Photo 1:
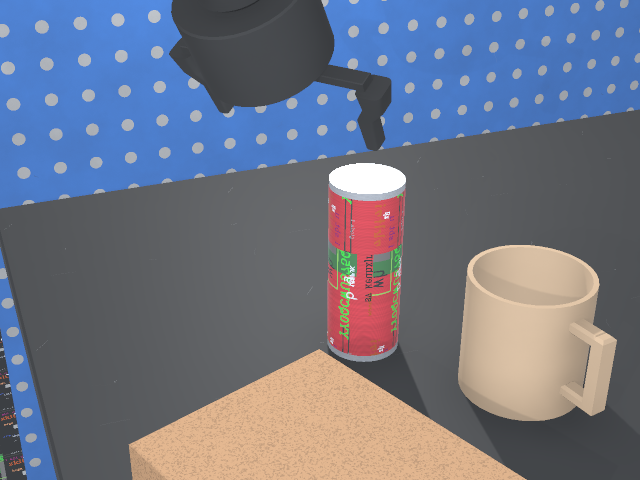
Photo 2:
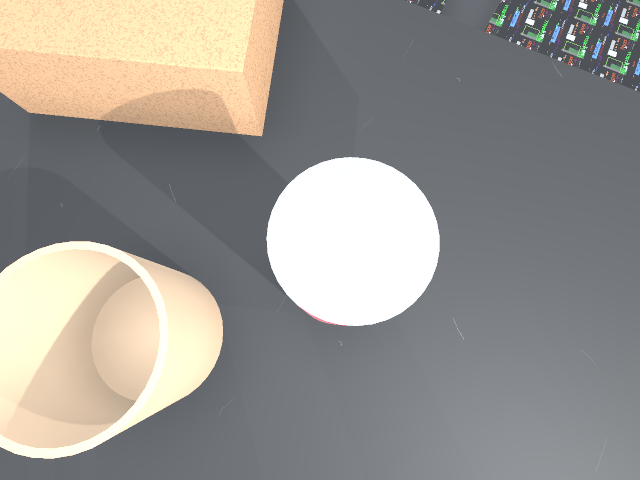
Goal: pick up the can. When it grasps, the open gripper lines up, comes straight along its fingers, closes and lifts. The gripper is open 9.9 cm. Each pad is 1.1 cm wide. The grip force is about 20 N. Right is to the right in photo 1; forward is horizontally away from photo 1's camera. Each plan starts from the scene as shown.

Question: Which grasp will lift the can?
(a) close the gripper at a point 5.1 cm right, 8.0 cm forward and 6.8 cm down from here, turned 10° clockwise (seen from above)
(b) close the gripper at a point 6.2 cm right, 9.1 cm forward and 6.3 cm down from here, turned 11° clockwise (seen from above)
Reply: (a)

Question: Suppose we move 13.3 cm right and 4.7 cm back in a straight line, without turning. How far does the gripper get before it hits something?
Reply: All the way

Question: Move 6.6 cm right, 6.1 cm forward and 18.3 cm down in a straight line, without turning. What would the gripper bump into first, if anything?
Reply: The can
